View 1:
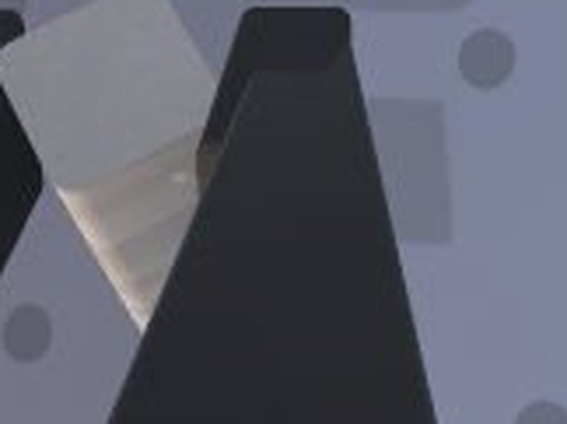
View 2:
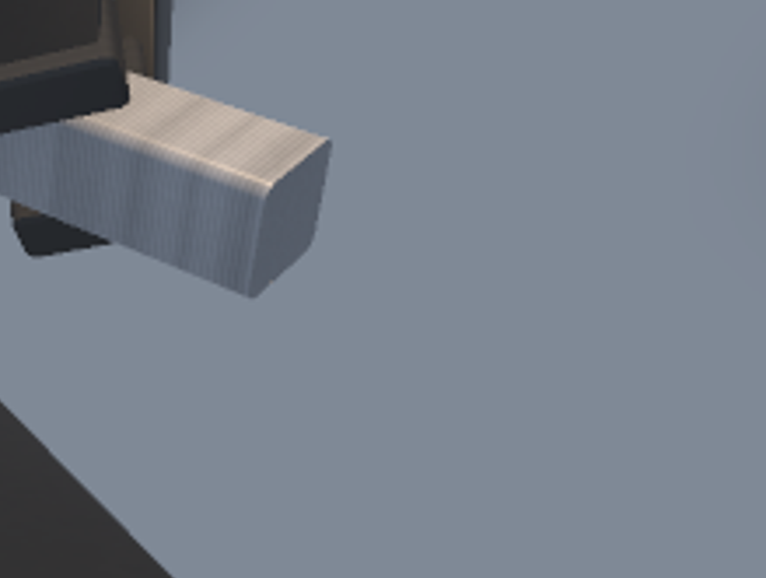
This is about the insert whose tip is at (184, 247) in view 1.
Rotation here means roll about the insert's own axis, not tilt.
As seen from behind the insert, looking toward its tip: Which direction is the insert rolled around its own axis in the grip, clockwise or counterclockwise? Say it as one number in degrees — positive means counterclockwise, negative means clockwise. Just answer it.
31

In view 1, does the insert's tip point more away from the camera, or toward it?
away

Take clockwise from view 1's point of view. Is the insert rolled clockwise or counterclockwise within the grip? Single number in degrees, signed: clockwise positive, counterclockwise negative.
-31

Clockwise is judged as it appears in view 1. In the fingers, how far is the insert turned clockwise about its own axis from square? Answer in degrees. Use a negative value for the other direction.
-31
